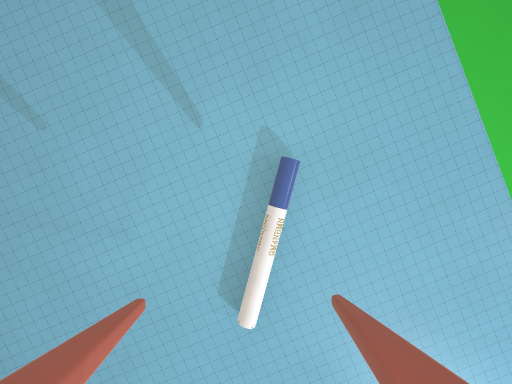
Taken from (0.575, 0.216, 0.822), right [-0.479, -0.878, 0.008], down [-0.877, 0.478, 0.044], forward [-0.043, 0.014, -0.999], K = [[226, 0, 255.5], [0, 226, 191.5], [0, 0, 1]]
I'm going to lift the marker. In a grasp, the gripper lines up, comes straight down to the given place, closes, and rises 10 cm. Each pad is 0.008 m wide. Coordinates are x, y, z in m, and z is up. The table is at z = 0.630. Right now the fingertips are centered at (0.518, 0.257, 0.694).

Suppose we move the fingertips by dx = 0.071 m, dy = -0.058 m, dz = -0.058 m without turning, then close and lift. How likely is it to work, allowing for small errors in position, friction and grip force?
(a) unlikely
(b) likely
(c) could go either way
c

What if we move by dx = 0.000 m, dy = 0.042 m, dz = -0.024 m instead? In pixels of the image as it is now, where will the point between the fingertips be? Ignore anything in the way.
(188, 312)

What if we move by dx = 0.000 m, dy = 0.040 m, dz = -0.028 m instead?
(191, 307)

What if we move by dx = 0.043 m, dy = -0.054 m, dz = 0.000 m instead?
(284, 192)

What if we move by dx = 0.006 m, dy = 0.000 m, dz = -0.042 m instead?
(238, 266)
